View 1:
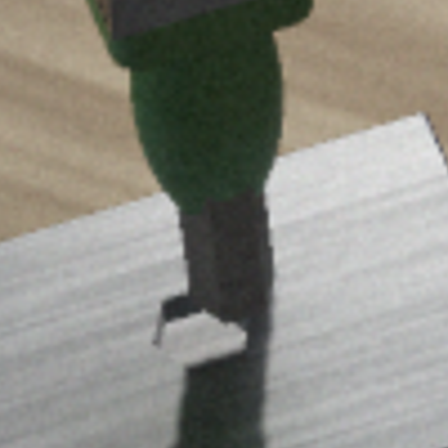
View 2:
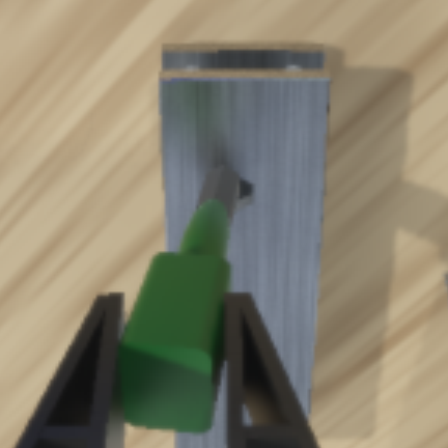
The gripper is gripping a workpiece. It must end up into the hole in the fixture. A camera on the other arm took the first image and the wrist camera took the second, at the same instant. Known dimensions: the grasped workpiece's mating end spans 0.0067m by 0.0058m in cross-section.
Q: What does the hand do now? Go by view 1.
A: Tilt the workpiece's tail end 2° right and 8° toward the camera, pivoting on its tip. Shift the workpiece 2.6 mm left and 2.7 mm toward the camera. Then slide it straight in.
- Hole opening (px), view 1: (201, 328)
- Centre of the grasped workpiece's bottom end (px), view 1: (233, 291)
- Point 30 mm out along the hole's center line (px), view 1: (184, 108)
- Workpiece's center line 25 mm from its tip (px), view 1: (204, 69)
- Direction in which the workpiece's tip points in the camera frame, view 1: [0.09, 0.68, 0.73]
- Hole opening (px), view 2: (234, 194)
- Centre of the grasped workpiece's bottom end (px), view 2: (223, 180)
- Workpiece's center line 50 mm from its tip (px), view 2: (171, 365)
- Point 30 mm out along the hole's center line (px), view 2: (237, 295)
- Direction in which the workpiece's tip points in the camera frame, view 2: [0.14, -0.64, 0.75]
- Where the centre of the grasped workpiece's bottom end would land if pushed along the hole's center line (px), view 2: (223, 178)
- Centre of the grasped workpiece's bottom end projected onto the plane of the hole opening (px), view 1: (233, 295)
